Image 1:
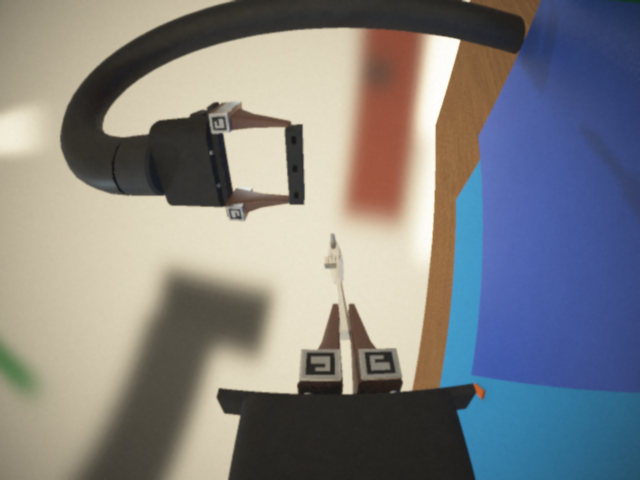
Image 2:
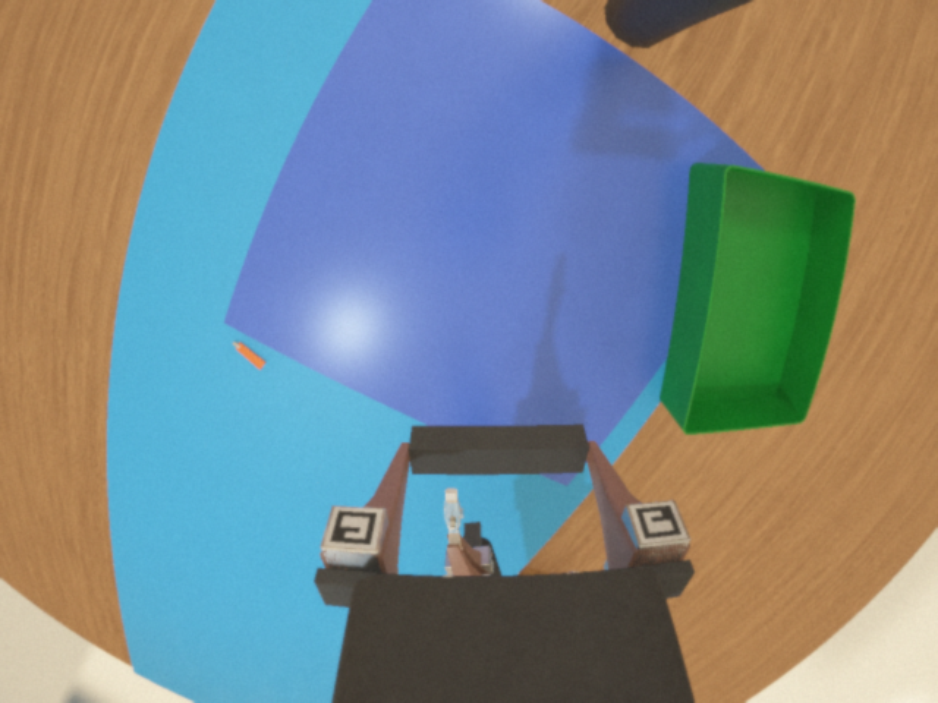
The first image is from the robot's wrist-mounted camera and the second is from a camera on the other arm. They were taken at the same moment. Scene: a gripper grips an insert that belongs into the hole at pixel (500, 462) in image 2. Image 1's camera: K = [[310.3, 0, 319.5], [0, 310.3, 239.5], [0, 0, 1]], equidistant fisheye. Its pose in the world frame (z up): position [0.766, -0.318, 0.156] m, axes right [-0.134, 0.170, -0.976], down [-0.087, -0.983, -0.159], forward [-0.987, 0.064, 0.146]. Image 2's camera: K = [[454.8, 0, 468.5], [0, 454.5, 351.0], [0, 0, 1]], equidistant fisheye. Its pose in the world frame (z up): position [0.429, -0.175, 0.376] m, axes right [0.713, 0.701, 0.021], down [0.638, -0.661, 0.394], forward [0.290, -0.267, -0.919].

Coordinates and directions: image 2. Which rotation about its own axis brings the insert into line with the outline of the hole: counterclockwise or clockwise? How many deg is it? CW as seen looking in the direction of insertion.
Can't tell exactly from this view: probably between 16 deg clockwise and 13 deg counterclockwise. I'd look again from closer, or from another side.
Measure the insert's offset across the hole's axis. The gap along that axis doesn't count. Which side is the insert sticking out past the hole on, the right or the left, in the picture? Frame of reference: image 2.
left
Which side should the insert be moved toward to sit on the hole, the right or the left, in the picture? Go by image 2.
right
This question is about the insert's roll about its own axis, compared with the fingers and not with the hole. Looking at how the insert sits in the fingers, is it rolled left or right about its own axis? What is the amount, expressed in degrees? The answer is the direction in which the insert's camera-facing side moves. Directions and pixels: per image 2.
Unclear from this view: probably between 11 deg left and 18 deg right. I'd look again from closer, or from another side.
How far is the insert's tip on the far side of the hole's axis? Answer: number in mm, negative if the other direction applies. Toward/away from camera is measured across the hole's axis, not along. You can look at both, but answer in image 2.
+30
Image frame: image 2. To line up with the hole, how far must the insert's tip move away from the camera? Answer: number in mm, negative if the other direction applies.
-30
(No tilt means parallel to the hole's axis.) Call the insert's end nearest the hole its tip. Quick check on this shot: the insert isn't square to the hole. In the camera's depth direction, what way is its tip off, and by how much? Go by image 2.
Toward the camera, 4°
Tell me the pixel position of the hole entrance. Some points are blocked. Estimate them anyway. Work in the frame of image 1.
(295, 169)
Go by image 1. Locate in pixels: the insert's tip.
(332, 236)
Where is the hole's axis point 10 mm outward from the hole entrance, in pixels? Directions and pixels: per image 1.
(294, 174)
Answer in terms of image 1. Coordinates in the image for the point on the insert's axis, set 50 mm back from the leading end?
(339, 289)
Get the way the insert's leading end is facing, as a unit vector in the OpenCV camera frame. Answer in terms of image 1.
[-0.06, -0.65, 0.76]
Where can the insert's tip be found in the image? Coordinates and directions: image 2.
(451, 491)
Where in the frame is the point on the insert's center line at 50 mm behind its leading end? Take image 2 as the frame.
(453, 532)
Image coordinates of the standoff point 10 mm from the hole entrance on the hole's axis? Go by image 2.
(499, 477)
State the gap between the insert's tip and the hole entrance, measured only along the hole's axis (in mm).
59 mm
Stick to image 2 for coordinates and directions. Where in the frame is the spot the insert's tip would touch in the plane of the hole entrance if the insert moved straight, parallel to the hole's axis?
(447, 414)
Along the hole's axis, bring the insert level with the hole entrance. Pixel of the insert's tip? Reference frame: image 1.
(331, 193)
